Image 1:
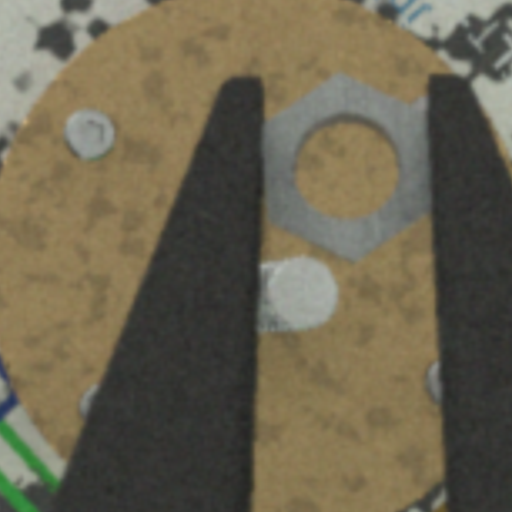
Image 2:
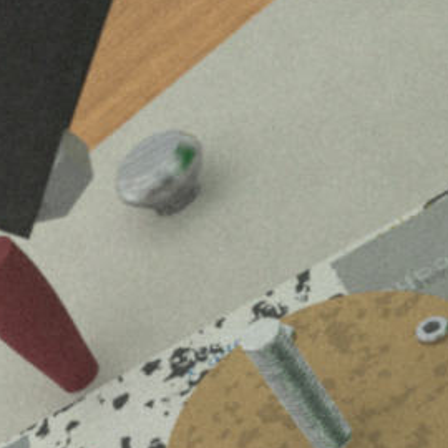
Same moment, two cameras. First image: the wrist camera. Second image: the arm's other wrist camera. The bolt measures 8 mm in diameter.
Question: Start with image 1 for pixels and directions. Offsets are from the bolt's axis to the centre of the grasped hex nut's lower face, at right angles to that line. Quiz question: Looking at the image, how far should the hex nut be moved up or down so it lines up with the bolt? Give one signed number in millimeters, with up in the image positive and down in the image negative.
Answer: -8.1 mm

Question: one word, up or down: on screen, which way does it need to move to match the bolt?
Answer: down

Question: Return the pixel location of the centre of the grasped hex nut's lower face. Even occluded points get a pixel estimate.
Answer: (346, 173)

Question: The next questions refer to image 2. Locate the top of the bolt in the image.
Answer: (259, 332)

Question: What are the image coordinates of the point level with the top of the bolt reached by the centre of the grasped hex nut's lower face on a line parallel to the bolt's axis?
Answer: (200, 368)

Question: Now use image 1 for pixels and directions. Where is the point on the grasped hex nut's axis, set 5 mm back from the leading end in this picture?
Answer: (346, 168)

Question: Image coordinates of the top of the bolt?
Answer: (303, 293)

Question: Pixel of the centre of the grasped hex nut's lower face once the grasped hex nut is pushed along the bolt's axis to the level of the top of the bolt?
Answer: (223, 215)

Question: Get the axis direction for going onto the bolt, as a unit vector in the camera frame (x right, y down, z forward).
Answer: [-0.22, 0.13, 0.97]

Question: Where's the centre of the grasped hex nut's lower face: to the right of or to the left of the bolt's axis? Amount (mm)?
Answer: 8.7 mm left

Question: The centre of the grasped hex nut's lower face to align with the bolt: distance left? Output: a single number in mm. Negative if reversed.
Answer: -8.7

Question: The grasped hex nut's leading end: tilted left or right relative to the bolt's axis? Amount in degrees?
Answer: 17 deg right

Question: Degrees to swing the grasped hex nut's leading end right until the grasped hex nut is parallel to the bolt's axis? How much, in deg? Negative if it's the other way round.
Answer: -17

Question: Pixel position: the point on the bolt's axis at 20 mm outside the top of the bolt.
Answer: (359, 286)

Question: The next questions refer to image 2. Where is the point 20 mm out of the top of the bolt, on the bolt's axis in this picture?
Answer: (204, 254)

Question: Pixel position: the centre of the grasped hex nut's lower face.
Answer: (61, 185)

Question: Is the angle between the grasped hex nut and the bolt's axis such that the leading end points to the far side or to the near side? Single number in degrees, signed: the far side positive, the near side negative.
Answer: +11

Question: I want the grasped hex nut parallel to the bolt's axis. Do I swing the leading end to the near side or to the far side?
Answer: near side

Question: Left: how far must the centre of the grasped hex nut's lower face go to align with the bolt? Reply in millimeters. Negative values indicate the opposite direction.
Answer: -11.9

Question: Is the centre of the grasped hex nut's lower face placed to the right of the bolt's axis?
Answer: no
